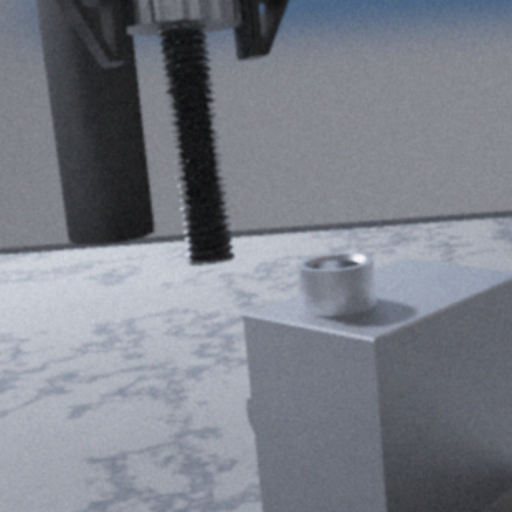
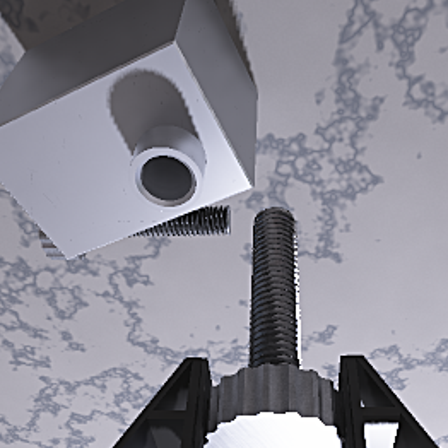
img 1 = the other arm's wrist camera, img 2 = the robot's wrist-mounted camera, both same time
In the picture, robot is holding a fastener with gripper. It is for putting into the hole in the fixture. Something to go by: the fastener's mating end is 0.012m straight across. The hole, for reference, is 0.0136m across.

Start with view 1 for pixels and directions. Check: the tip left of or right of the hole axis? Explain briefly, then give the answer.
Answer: Tip at (211, 261), hole at (335, 261)
Gap along the axis ≈ 2.6 mm
Pushed straight in, it lands at (212, 272)
Its miss has a component of 123.1 px left
Scale that way ≈ 4.04 px/mm
Offset = 123.1 / 4.04 = 30.5 mm
Answer: Left
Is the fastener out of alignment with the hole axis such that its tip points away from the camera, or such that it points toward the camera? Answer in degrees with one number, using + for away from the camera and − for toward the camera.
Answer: -5
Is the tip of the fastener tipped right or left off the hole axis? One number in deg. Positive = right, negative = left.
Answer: 1
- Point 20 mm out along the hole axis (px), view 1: (329, 184)
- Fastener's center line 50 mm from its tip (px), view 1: (186, 60)
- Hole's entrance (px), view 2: (165, 181)
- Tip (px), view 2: (275, 222)
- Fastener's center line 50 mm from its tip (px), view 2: (274, 373)
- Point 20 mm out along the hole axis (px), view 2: (155, 227)
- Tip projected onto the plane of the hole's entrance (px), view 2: (275, 217)
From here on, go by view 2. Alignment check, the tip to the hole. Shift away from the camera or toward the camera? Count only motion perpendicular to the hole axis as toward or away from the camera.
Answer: Toward
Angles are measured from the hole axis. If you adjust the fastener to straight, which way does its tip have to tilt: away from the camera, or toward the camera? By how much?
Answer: Away from the camera, 5 degrees
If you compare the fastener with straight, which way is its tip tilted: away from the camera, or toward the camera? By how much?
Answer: Toward the camera, 5 degrees
